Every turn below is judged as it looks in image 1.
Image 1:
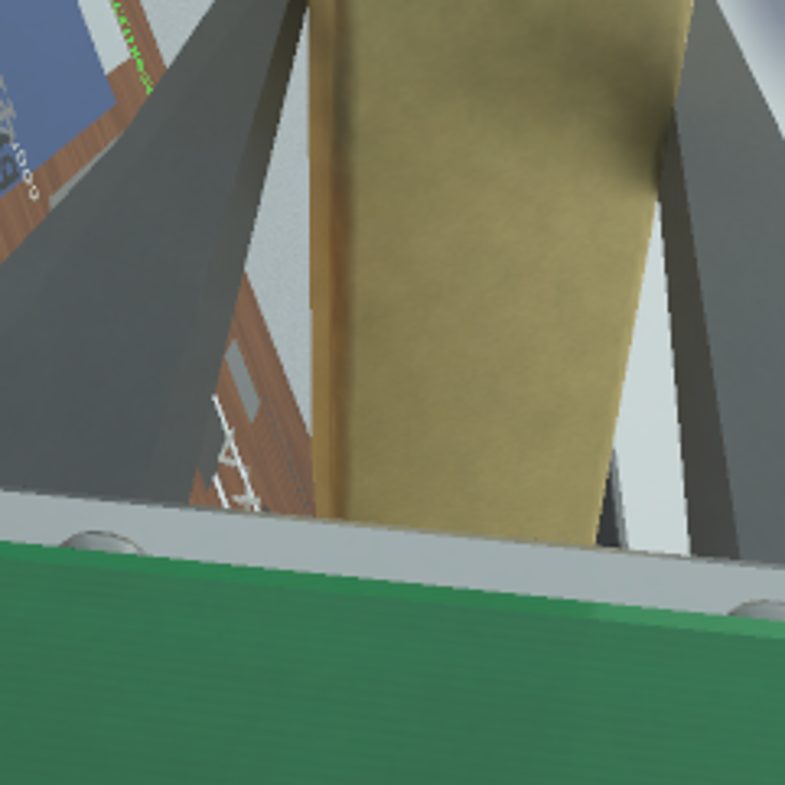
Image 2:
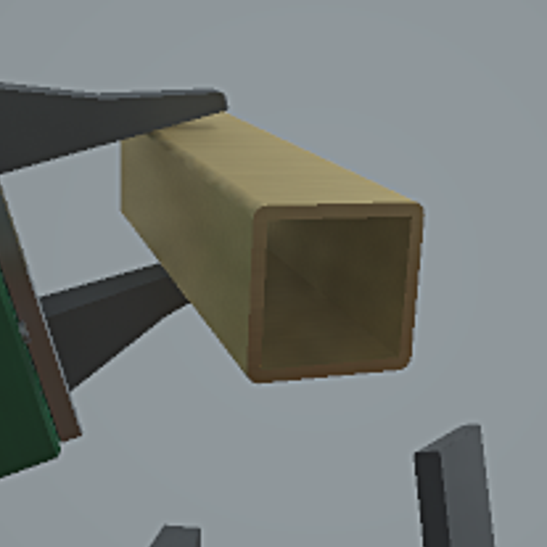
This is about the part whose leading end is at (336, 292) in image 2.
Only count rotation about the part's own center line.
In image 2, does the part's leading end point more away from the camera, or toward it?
toward
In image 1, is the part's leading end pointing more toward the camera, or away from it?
away
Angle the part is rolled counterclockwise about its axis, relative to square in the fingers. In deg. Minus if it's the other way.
+15
